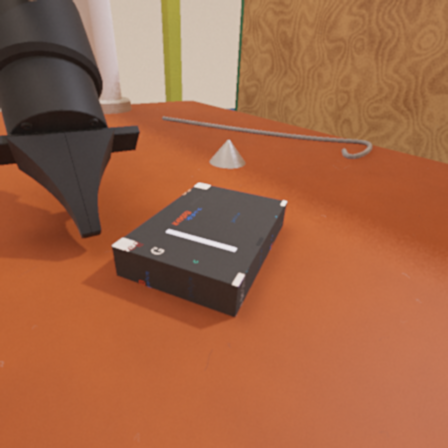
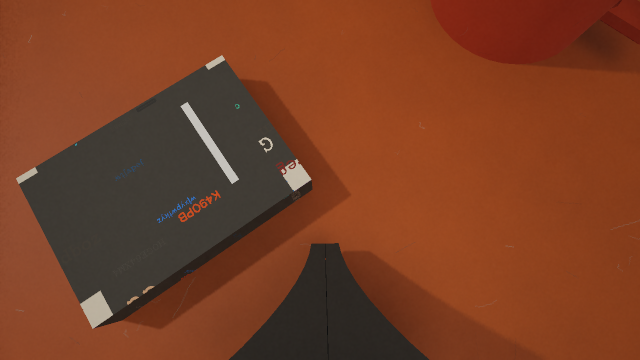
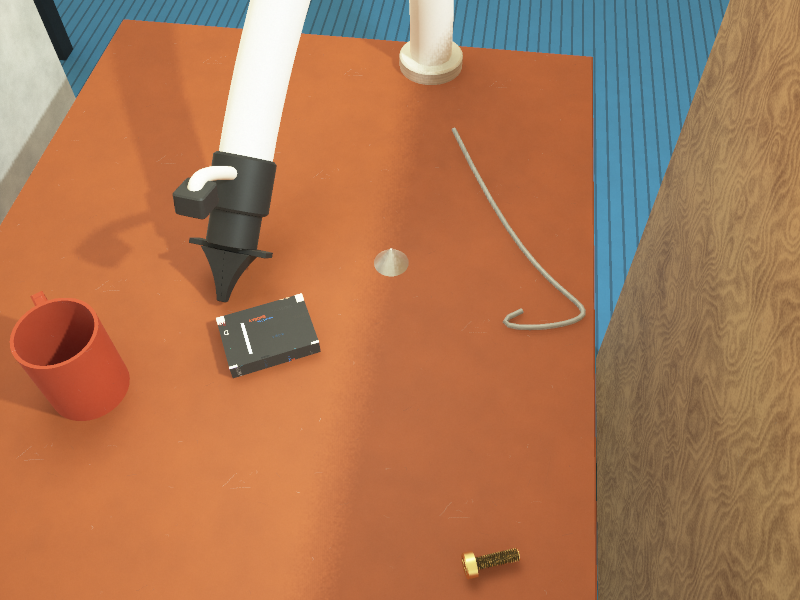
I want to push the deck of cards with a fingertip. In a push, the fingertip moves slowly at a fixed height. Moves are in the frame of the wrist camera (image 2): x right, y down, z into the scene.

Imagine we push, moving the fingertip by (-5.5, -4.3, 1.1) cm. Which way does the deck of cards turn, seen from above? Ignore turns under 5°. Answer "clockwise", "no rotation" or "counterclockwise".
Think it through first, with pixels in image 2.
The push goes from (324, 248) to (195, 142).
In image 2, it goes mostly left.
The center of mass is at (173, 184).
The push's line passes above the center of mass.
Pushing left, above the center of mass, turns it counterclockwise.
Answer: counterclockwise
